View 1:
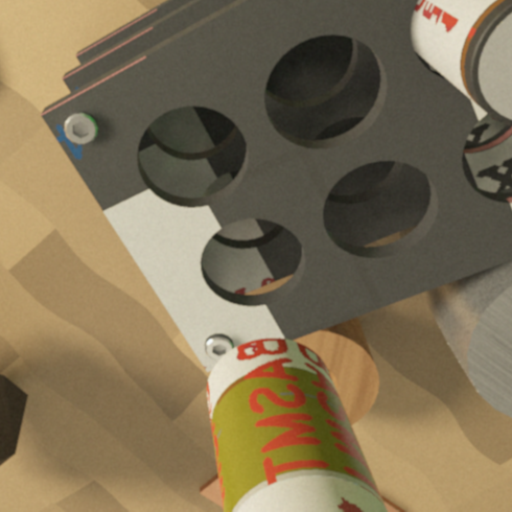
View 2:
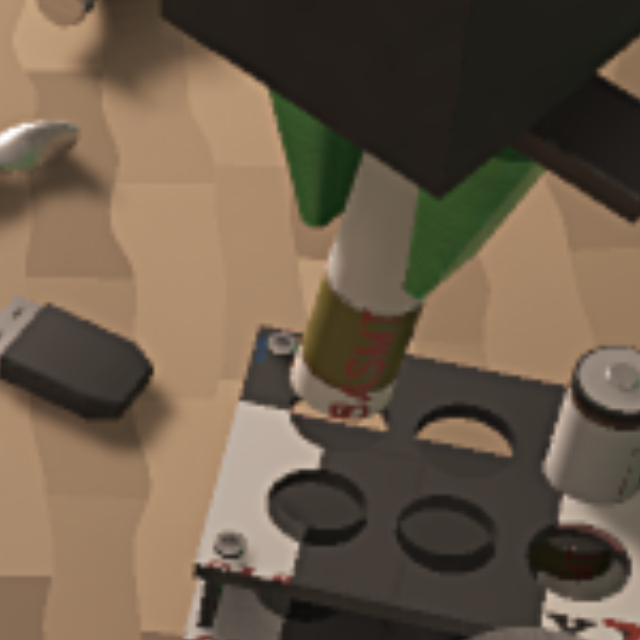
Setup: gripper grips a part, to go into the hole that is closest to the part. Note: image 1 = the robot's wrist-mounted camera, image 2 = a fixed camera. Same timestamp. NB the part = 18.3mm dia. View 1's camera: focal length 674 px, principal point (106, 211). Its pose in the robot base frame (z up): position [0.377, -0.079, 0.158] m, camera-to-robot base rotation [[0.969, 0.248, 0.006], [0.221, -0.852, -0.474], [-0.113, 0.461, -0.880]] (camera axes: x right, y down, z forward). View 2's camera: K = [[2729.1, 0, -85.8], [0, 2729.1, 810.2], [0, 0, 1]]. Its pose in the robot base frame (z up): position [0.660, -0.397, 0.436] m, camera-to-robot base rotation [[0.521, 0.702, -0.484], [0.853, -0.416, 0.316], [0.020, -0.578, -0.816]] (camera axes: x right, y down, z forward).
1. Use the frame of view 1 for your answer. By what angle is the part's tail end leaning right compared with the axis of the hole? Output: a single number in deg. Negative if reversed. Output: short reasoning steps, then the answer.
Tip at (268, 388)
20 mm back along its center line: (296, 491)
If it were straight, that would be at (284, 500)
The difference has a component of 13.7 px right
At about 8.35 px/mm, that's 13.7 / 8.35 = 1.6 mm
Its tail end leans asin(1.6 / 20) = 5° that way, so its tip points left
Final answer: 5
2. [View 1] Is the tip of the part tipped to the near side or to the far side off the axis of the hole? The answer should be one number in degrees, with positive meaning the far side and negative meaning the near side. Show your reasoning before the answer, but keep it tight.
If it were straight, the part would be seen about 42° from end-on
It's seen about 39° from end-on
Its tail end leans 42 - 39 = 3° to the near side, so its tip points to the far side
Final answer: 3
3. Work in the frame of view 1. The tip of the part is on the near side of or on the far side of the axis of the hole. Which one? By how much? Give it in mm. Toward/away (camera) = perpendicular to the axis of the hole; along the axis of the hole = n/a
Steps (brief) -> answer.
View 1: tip at (268, 388), hole at (252, 264)
View 2: tip at (340, 384), hole at (317, 507)
Let g be the gap along the axis, d the offset away from view 1's camera, and s the offset to the right in view 1
s ≈ -0.3 mm
In view 1 it looks 18.6 mm out along the axis: 0.53 g + 0.85 d = 18.6
In view 2 it looks 22.3 mm out along the axis: 0.68 g - 0.69 d - 0.25 s = 22.3
Solving: g = 33.6 mm, d = 0.9 mm
Final answer: Far side, 0.9 mm
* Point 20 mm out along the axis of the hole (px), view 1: (261, 327)
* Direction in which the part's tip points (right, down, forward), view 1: [0.05, -0.39, 0.92]
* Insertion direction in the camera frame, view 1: [0.11, -0.46, 0.88]
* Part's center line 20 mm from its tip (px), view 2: (368, 304)
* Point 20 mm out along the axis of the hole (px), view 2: (332, 434)
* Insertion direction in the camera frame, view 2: [-0.02, 0.58, 0.82]
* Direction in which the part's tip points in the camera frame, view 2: [-0.12, 0.58, 0.80]
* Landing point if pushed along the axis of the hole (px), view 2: (314, 509)
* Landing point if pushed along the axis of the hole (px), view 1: (251, 267)
